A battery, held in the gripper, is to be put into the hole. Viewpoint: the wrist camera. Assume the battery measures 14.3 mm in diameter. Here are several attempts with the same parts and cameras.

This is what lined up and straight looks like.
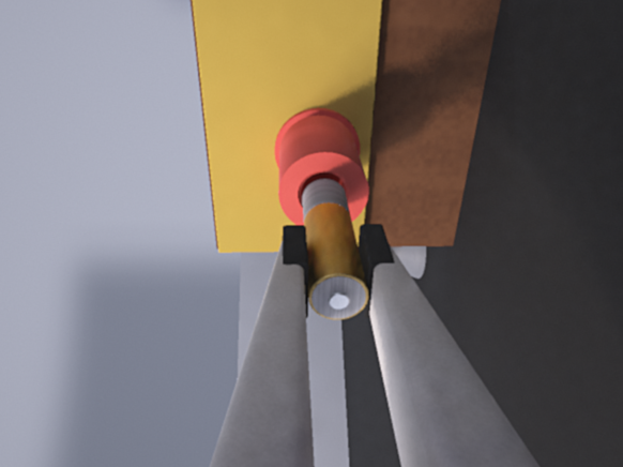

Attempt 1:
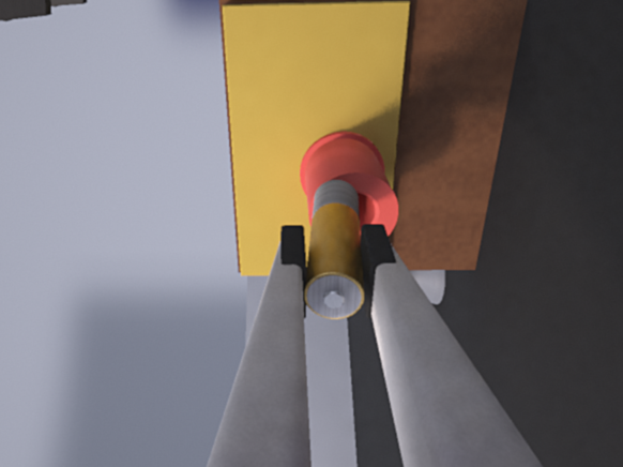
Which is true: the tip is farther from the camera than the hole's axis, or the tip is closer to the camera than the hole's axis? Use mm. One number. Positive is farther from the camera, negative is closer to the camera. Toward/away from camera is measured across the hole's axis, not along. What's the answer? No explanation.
-7.5
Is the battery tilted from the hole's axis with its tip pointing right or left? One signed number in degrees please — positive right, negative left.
+6
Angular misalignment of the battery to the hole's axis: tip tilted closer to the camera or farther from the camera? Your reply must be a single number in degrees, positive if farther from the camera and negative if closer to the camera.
-2

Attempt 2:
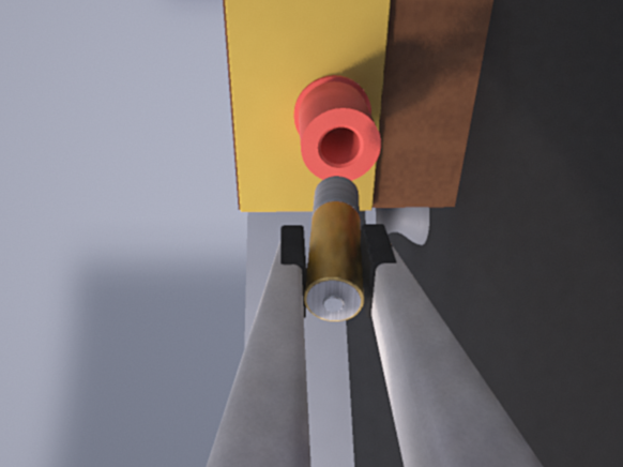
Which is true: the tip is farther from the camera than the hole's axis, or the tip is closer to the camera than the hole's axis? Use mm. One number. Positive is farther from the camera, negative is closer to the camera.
+2.8
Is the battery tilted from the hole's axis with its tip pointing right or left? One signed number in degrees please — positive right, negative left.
+6
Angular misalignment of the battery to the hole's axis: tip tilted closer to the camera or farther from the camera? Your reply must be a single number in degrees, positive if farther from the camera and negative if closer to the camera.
-1

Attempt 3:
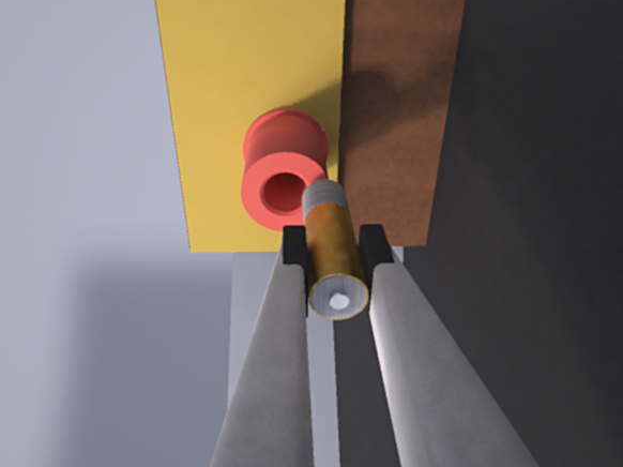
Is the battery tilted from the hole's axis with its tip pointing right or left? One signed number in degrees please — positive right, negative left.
0
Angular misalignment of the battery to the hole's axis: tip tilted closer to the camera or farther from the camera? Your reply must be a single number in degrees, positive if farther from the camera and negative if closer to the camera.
0

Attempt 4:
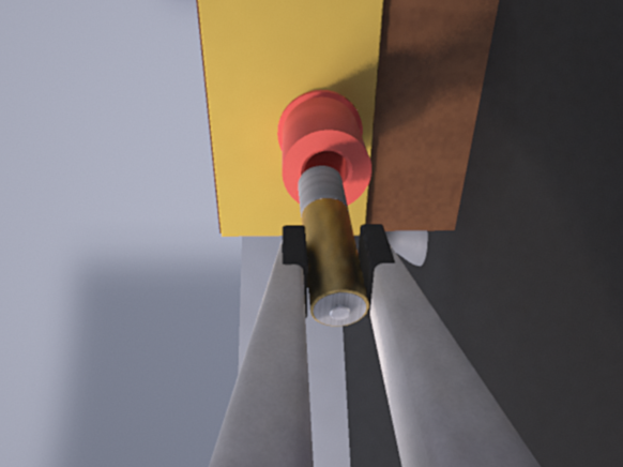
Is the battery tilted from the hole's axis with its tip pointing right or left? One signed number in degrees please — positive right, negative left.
0
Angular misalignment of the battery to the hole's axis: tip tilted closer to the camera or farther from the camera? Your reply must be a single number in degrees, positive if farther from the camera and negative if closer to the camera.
-11

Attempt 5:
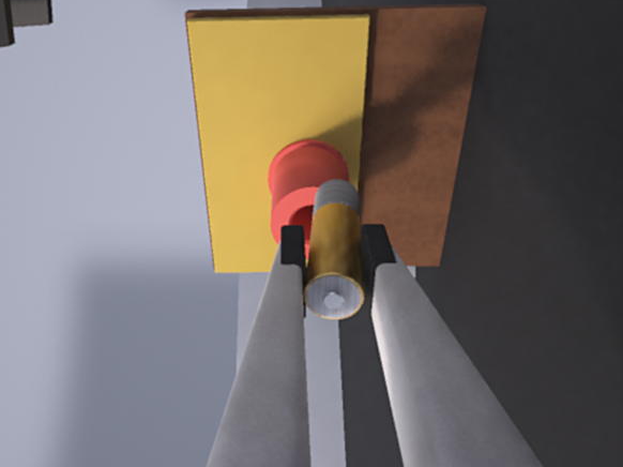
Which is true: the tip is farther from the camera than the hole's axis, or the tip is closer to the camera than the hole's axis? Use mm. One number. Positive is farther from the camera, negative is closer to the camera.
-12.8
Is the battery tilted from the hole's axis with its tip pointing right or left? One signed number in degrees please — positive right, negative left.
+6
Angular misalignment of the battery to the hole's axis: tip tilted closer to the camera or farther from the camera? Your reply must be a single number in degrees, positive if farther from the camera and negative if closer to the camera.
+1

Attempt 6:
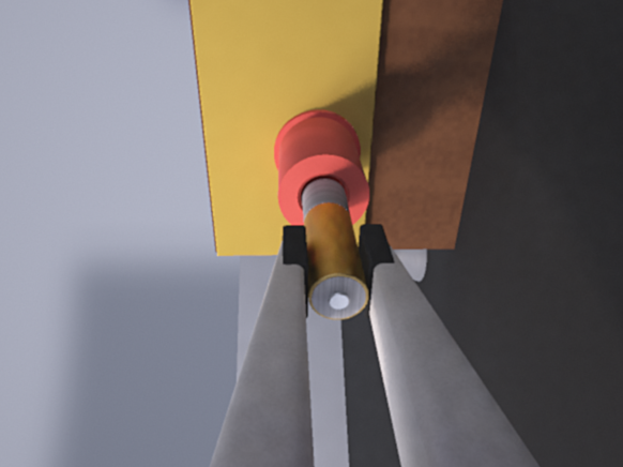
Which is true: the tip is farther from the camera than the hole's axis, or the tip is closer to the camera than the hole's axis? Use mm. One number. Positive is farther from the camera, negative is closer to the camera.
+0.3
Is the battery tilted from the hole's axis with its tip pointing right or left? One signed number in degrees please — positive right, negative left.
0
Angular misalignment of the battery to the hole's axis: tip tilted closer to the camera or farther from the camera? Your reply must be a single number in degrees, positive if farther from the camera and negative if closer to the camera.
0

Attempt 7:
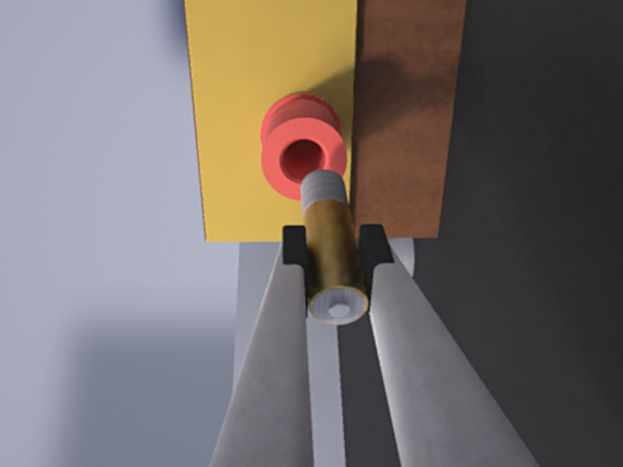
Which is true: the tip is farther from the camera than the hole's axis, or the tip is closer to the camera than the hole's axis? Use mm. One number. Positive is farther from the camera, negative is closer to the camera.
+5.4
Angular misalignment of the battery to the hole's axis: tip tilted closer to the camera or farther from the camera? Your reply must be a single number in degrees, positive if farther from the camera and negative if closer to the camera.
-15
